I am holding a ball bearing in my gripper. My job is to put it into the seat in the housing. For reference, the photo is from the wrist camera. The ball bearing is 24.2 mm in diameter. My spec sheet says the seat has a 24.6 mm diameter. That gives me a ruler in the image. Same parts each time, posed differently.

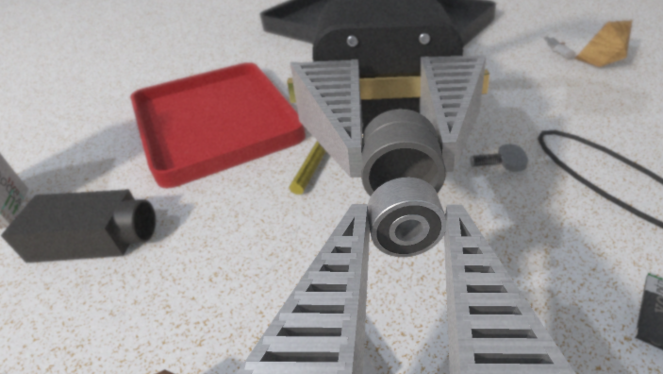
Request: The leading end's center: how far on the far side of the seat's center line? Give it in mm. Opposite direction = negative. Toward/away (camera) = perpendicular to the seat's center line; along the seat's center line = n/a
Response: +3
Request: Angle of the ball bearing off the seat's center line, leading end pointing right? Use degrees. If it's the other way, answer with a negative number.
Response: -6

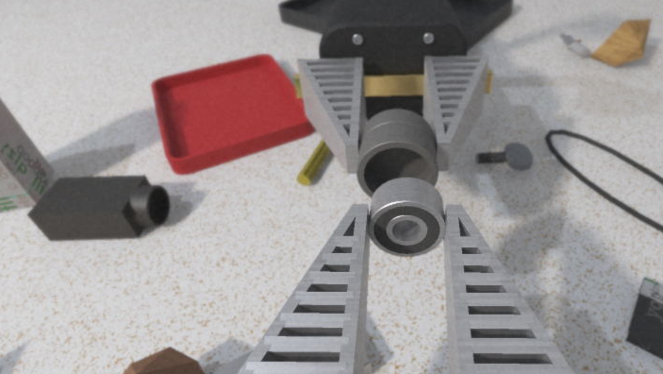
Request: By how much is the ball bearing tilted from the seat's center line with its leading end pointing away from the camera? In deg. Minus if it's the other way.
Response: +1
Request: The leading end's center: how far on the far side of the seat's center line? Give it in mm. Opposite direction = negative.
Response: 0
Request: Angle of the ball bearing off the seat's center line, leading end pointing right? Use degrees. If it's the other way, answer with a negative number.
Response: +1
